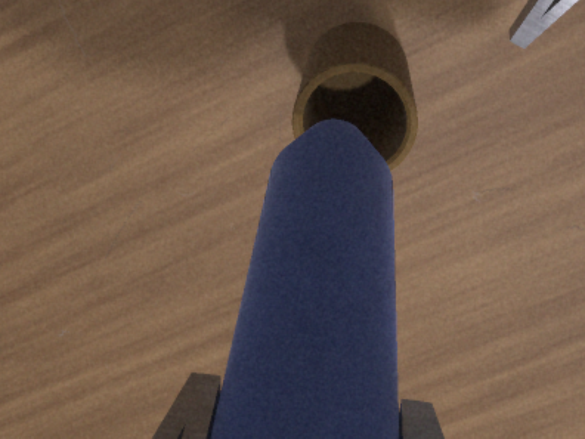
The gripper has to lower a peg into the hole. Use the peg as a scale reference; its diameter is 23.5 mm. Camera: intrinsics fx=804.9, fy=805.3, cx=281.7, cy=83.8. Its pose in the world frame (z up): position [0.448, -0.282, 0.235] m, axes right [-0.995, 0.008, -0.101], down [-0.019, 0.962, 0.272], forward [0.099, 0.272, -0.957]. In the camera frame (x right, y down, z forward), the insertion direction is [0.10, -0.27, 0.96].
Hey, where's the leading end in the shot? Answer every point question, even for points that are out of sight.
(334, 147)
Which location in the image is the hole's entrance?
(354, 123)
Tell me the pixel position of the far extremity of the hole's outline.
(350, 171)
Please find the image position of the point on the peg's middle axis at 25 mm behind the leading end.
(327, 220)
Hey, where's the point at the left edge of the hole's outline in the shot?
(302, 119)
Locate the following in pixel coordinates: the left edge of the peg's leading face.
(302, 144)
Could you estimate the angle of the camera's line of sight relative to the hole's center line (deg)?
19°
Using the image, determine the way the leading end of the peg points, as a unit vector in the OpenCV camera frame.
[0.11, -0.45, 0.89]
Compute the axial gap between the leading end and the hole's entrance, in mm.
31.2 mm
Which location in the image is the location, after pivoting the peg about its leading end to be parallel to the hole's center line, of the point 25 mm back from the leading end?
(328, 197)
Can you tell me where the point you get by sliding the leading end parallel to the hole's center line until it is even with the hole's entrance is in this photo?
(339, 102)
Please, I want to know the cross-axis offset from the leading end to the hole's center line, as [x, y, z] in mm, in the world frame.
[-3.7, 5.2, 0.0]
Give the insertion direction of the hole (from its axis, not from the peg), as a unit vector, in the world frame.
[0.00, 0.00, -1.00]
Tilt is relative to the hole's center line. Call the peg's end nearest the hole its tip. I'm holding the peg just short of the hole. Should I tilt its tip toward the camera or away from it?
Away from the camera.
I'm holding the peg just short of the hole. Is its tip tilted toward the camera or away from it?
Toward the camera.
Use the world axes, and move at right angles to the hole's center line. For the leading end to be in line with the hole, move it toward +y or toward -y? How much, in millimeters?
+y, 5.2 mm
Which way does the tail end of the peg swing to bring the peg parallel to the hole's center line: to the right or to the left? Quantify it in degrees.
0°
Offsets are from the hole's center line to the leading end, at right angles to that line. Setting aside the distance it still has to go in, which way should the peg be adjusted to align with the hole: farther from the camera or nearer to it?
Farther
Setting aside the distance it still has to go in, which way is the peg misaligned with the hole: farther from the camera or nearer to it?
Nearer
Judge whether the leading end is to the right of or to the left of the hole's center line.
Left
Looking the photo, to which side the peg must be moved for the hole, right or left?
Right
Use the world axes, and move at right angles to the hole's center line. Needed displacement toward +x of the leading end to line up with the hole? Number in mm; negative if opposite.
-3.7
